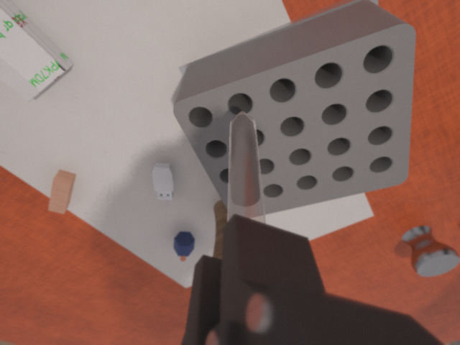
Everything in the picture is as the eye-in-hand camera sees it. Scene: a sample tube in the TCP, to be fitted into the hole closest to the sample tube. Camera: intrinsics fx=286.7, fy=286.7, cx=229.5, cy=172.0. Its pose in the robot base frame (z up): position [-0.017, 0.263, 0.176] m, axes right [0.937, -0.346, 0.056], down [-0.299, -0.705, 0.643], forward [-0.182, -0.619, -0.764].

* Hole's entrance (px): (240, 105)
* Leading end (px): (242, 113)
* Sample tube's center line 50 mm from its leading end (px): (245, 188)
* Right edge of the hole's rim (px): (252, 104)
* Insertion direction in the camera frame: [0.01, -0.66, 0.75]
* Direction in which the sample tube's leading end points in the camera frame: [0.01, -0.66, 0.75]
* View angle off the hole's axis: 28 degrees
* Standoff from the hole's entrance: 7.6 mm
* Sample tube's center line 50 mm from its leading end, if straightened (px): (245, 188)
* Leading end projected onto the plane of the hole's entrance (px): (241, 106)
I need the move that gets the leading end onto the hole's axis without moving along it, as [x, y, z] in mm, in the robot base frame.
[-0.7, 0.6, 0.0]
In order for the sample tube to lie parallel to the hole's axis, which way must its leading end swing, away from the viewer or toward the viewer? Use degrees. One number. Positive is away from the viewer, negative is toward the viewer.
0
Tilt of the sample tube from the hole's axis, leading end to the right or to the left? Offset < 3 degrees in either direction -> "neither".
neither
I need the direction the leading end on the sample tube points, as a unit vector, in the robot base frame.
[0.07, 0.00, -1.00]
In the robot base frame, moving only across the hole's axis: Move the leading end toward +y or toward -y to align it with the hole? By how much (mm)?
+y, 0.6 mm
